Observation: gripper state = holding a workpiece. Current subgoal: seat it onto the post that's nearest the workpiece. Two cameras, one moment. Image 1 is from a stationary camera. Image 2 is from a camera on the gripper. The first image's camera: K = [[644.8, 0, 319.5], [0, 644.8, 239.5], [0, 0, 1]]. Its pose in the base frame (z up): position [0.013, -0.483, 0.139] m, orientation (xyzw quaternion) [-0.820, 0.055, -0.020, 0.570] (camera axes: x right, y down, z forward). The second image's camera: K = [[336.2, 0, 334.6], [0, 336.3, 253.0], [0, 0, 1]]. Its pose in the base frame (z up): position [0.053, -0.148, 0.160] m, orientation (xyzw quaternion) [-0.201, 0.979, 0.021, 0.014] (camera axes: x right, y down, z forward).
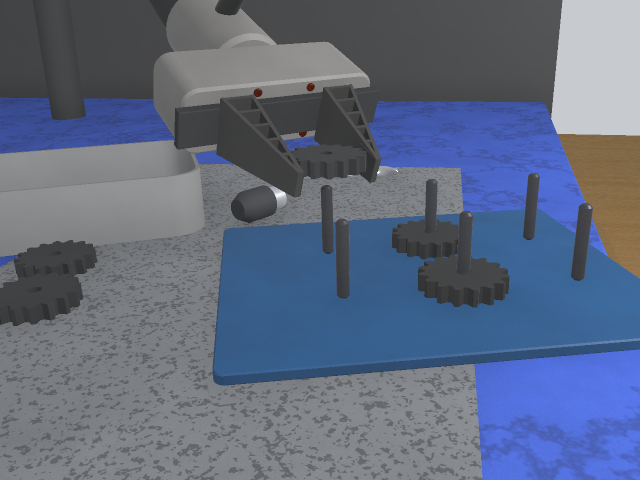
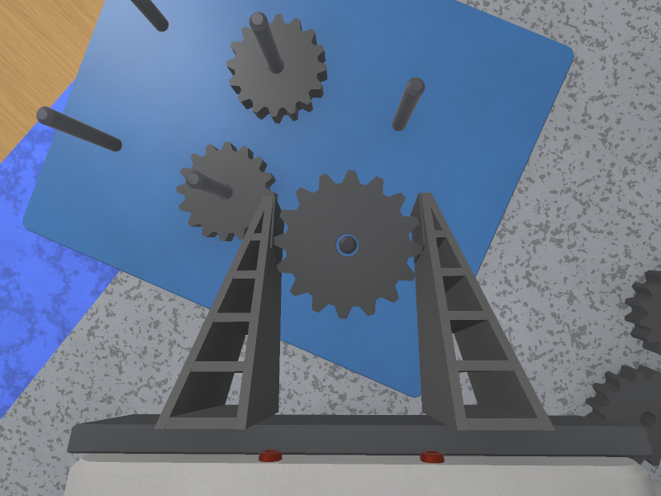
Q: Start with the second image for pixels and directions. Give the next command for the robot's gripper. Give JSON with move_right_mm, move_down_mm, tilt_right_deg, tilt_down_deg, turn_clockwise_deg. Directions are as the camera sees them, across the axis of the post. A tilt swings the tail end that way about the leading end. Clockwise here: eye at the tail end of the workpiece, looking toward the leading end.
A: {"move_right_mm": 0.2, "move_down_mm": 0.1, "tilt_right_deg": 0, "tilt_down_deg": 1, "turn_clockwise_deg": 0}
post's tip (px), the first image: [326, 185]
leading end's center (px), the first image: [326, 168]
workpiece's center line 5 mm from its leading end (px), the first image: [326, 159]
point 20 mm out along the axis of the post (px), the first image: [325, 149]
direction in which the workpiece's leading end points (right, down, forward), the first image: [0.02, 0.93, 0.36]
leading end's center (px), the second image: [347, 245]
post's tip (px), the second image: [347, 244]
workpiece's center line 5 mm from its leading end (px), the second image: [347, 245]
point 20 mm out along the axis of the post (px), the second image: [347, 245]
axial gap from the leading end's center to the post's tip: 10 mm
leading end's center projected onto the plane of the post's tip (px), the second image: [347, 244]
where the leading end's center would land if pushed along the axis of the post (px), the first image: [326, 185]
